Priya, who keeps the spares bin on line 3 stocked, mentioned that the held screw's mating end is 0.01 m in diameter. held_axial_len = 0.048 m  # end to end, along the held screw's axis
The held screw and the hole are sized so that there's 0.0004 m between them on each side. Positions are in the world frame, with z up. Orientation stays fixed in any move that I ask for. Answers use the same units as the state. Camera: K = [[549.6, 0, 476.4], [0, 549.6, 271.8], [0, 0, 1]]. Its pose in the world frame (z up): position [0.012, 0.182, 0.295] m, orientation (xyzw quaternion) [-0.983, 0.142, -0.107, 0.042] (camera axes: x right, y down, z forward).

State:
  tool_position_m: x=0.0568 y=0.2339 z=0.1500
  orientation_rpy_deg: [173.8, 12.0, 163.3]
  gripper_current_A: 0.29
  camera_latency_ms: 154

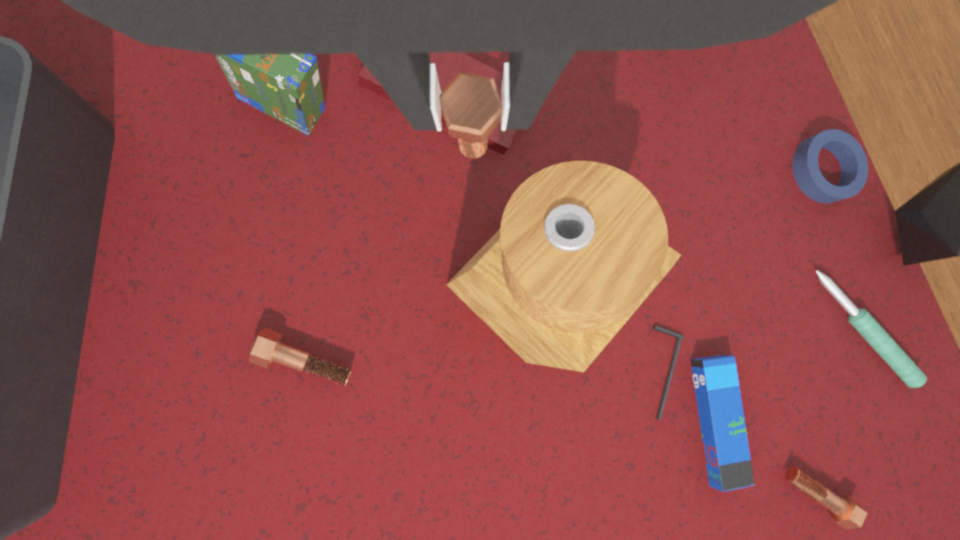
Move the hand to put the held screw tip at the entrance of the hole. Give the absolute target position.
x=0.0831 y=0.1972 z=0.1488
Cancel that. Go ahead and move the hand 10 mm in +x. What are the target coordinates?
x=0.0668 y=0.2339 z=0.1500
